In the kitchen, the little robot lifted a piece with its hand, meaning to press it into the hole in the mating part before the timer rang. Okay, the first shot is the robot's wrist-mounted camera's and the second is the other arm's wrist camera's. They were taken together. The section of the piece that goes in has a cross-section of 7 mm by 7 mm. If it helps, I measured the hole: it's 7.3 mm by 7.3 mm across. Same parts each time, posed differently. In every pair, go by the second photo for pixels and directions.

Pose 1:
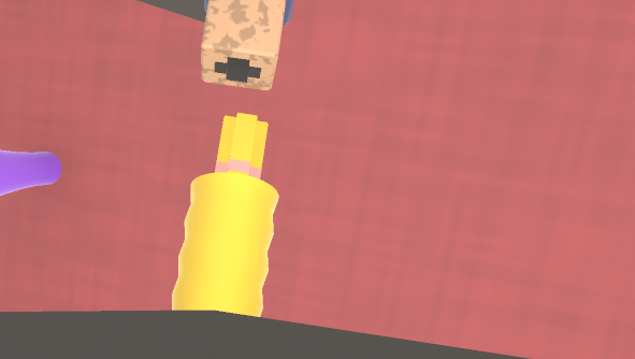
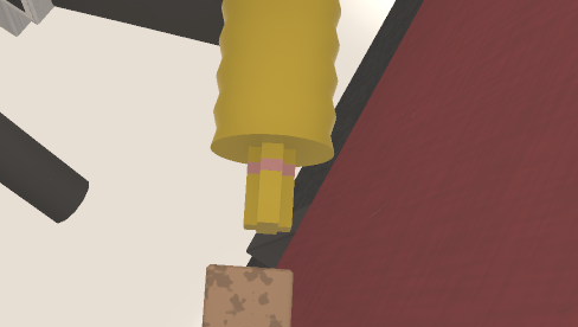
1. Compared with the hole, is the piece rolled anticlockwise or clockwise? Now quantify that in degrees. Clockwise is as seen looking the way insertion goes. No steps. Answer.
2° clockwise

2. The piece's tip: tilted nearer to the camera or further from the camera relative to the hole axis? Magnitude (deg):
0°
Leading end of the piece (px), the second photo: (267, 228)
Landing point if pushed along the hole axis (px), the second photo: (264, 278)
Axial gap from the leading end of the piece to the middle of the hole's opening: 7.5 mm

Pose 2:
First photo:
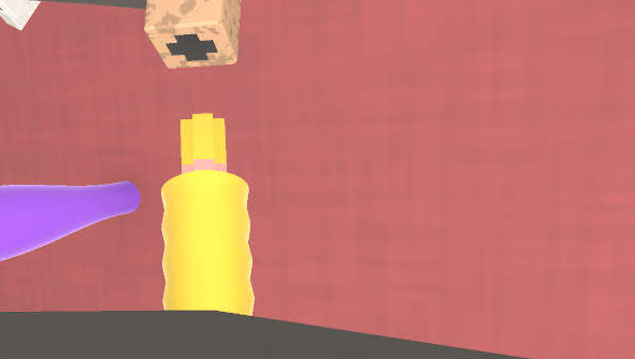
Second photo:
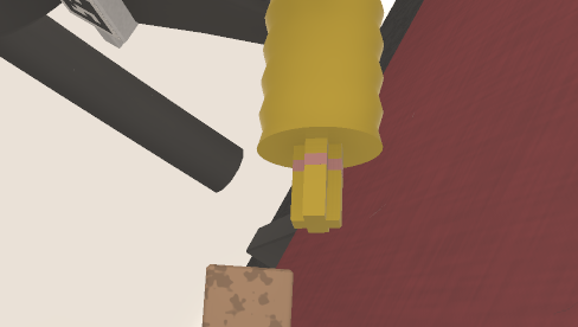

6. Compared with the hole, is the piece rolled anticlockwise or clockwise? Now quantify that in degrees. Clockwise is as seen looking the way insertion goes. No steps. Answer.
14° clockwise

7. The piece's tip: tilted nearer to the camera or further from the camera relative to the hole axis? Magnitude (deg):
6° nearer
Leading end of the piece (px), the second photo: (316, 224)
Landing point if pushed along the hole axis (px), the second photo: (313, 278)
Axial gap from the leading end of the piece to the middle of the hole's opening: 7.9 mm

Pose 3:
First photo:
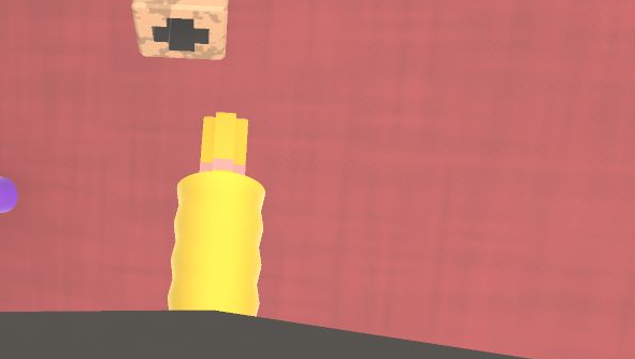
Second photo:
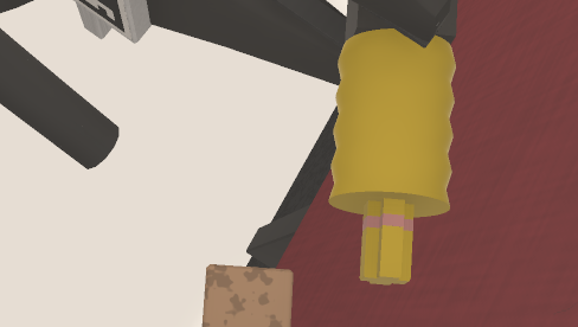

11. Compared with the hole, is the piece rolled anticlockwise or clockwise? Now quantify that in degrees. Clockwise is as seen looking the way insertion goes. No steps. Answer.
0°

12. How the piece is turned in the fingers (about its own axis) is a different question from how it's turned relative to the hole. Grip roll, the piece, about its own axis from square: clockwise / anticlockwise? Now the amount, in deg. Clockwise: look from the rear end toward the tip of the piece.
0°

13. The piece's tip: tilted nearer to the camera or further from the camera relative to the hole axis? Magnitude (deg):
1° further
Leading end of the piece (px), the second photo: (384, 280)
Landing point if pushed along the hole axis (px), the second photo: (384, 292)
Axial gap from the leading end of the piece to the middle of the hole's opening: 1.8 mm

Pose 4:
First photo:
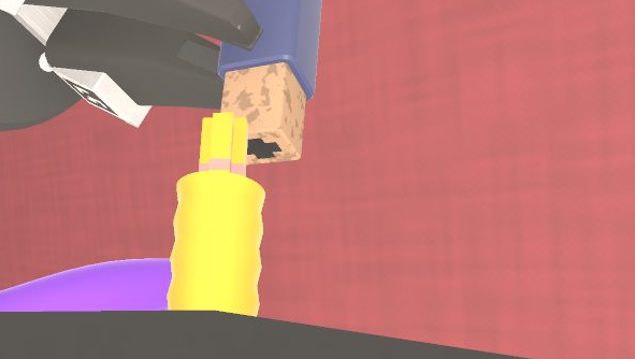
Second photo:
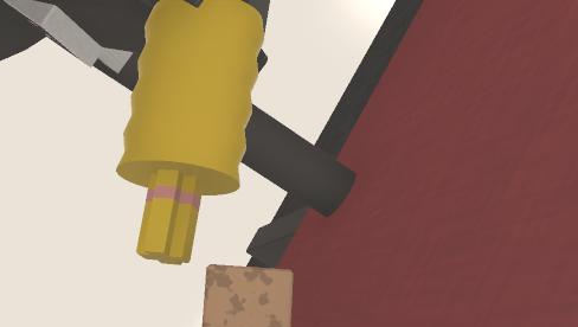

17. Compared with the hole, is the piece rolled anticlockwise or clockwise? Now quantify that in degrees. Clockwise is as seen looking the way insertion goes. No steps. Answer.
18° clockwise

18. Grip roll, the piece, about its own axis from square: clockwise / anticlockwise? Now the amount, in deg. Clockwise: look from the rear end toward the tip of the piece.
9° anticlockwise

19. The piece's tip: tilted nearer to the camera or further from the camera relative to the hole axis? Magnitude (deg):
0°
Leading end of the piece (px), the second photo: (162, 258)
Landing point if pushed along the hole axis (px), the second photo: (162, 267)
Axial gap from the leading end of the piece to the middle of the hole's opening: 1.3 mm
